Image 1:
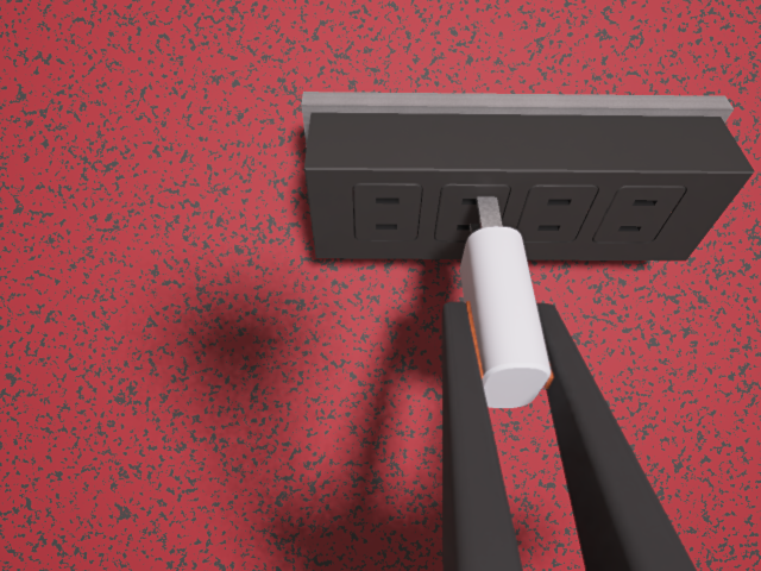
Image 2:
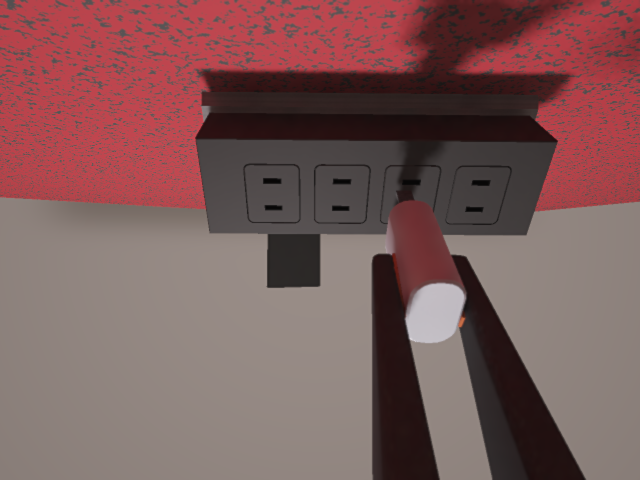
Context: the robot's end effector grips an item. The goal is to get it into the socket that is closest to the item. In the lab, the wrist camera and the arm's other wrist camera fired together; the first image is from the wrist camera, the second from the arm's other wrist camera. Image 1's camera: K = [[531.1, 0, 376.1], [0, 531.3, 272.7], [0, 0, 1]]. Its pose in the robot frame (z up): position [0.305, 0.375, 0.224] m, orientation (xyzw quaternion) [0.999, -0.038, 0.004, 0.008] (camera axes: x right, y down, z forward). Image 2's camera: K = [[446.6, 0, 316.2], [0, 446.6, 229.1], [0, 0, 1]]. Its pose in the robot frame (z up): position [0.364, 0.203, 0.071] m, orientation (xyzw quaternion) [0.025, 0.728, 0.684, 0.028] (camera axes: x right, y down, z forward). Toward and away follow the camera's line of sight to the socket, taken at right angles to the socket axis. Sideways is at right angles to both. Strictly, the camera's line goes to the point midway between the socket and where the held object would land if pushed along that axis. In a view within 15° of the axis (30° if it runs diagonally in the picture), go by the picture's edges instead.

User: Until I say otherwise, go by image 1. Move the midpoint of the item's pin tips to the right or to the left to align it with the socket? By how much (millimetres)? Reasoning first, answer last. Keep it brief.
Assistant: Leading end at x=482, y=211, socket at x=470, y=214
Gap along the axis ≈ 1.7 mm
Pushed straight in, it lands at x=482, y=207
Its miss has a component of 12.7 px to the right
Scale that way ≈ 3.05 px/mm
Offset = 12.7 / 3.05 = 4.2 mm
So: left, 4.2 mm
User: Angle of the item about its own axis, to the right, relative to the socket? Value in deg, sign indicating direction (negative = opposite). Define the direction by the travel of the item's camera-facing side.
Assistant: 1
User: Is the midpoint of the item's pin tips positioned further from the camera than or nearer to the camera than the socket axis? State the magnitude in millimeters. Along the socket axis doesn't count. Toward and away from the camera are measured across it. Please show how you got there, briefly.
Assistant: Image 1: leading end at x=482, y=211, socket at x=470, y=214
Image 2: leading end at x=401, y=205, socket at x=409, y=195
Let g be the gap along the axis, d the offset away from image 1's camera, and s the offset to the right in image 1
s ≈ 4.2 mm
In image 1 it looks -0.4 mm out along the axis: 0.74 g + 0.67 d - 0.01 s = -0.4
In image 2 it looks 2.4 mm out along the axis: 0.53 g - 0.84 d - 0.12 s = 2.4
Solving: g = 1.7 mm, d = -2.4 mm
So: nearer, 2.4 mm
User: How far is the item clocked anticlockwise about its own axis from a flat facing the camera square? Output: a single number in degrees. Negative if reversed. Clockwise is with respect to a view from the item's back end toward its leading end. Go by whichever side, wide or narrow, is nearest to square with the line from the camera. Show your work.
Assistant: Across its leading end, its midline runs from x=473, y=211 to x=492, y=211
Square to the camera, that would run from x=473, y=213 to x=492, y=209
So it's rolled about 17° clockwise
So: -17
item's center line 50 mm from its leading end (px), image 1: x=504, y=344
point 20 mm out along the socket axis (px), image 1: x=477, y=261
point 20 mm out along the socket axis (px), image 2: x=418, y=222
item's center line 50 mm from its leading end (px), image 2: x=425, y=285
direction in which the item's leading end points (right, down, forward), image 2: [0.00, -0.56, 0.83]
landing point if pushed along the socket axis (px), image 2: x=400, y=202
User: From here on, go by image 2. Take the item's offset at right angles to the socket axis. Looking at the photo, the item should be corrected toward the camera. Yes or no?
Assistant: Yes
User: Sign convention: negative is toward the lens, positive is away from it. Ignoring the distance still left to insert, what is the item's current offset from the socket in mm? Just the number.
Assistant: 1.9
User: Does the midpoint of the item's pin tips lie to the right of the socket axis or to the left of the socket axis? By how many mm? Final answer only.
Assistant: left, 4.4 mm
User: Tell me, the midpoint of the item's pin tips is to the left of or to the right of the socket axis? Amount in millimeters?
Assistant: left, 4.4 mm
